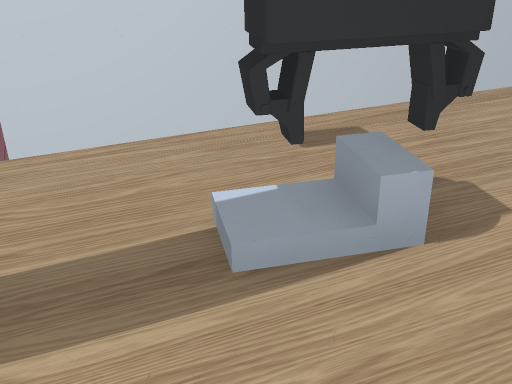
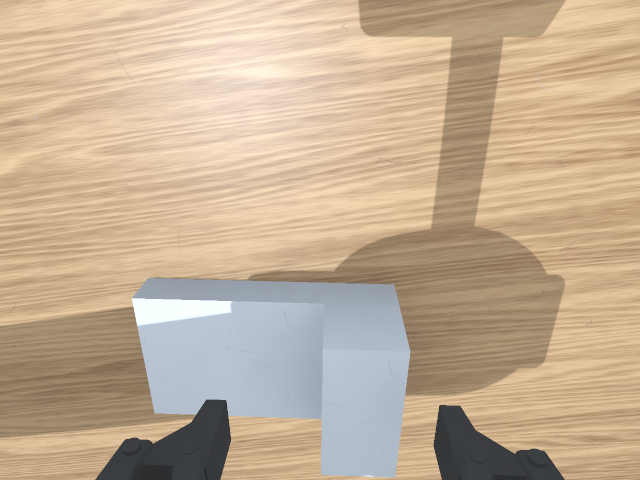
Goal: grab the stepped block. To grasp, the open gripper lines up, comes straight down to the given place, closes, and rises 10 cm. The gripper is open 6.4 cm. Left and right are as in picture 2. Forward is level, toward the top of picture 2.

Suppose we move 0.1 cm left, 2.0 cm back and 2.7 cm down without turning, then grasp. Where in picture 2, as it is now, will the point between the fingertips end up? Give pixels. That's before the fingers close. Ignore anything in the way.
(328, 405)

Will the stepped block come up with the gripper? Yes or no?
Yes

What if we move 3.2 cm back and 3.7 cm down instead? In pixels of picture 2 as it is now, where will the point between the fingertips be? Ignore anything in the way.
(331, 408)

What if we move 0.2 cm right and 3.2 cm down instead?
(337, 355)

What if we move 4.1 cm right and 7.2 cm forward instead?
(508, 206)
